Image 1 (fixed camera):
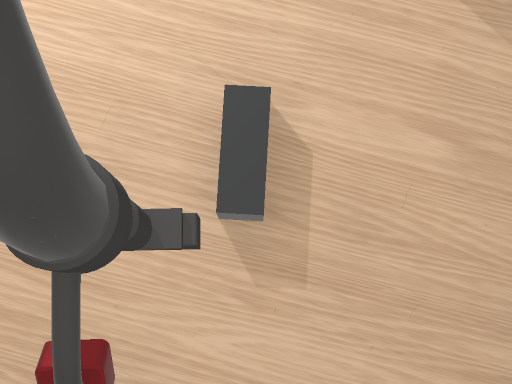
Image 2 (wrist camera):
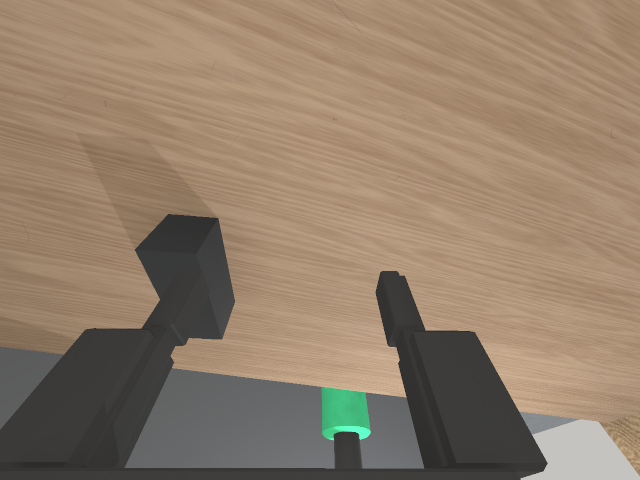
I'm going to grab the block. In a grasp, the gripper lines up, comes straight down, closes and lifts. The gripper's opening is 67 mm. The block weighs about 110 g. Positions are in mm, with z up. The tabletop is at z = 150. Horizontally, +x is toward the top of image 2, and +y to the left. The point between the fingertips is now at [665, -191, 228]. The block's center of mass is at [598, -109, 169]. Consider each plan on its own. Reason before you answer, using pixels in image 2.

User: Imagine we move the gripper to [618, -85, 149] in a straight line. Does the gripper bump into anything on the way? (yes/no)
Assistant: Path of the gripper's tip: [292, 281] to [169, 245]
Height above the table: 78 mm to -1 mm
After 71 mm, a finger hits the block at [145, 263].
Answer: yes

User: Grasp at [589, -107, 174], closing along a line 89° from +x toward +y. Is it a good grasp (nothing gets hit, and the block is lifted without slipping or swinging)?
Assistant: Open fingertips: [153, 294] and [240, 295]
Their height above the table: 24 mm
Way in: clear.
The fingers overlap it by 14 mm from their tips.
Width at the pads: 34 mm
Once gripped, the pads press on it about 5° from head-on.
Weight: about 110 g
Center of mass: [197, 282], 9 mm horizontally from the middle of where it's gripped
The pads can hold that.
Answer: Yes

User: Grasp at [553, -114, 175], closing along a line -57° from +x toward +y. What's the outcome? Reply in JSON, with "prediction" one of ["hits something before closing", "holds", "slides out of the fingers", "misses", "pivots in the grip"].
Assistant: Open fingertips: [192, 334] and [246, 309]
Their height above the table: 25 mm
Way in: clear.
The fingers overlap it by 13 mm from their tips.
They meet a corner or a slope.
That's too steep for friction to hold.
Answer: {"prediction": "slides out of the fingers"}

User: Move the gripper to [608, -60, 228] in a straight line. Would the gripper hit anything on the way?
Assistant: Path of the gripper's tip: [292, 281] to [56, 352]
Height above the table: 78 mm to 78 mm
Nothing is in the way.
Answer: No

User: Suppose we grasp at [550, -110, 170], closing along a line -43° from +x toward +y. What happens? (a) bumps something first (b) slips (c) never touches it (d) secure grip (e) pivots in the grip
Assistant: Open fingertips: [198, 335] and [235, 303]
Their height above the table: 20 mm
Way in: clear.
The fingers overlap it by 18 mm from their tips.
They meet a corner or a slope.
That's too steep for friction to hold.
Answer: b
